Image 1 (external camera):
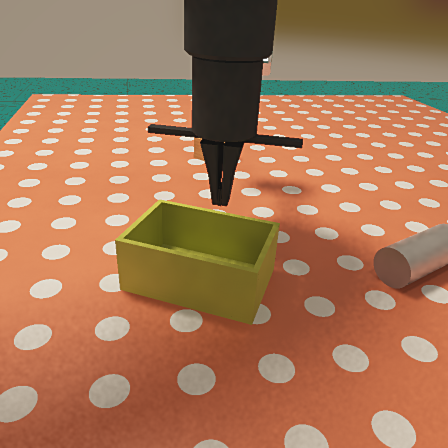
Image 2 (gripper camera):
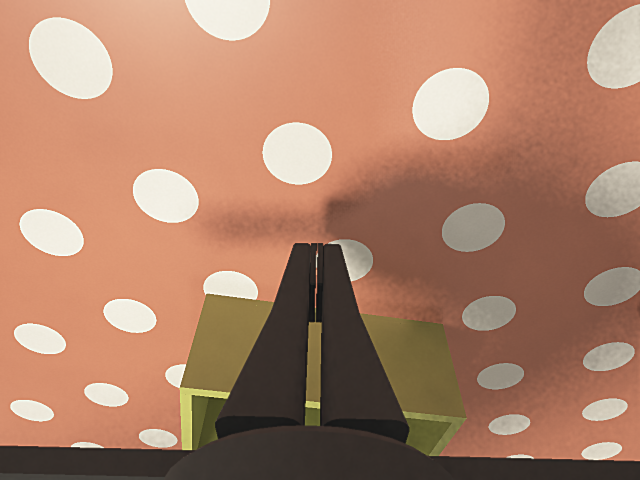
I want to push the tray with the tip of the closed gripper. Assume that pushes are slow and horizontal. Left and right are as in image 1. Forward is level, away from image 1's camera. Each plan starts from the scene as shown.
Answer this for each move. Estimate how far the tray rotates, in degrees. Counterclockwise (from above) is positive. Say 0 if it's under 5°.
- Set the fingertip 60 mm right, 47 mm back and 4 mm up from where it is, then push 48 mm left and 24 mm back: -15
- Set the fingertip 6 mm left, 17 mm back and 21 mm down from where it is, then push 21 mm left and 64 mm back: 22
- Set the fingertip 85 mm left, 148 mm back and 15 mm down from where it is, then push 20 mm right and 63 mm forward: -23
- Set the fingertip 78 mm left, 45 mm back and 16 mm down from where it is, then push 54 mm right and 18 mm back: -8
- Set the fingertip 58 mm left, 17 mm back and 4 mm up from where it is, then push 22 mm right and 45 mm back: 21
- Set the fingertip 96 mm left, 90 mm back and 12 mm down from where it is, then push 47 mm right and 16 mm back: 18
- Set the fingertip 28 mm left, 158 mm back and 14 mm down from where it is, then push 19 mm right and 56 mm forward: 12
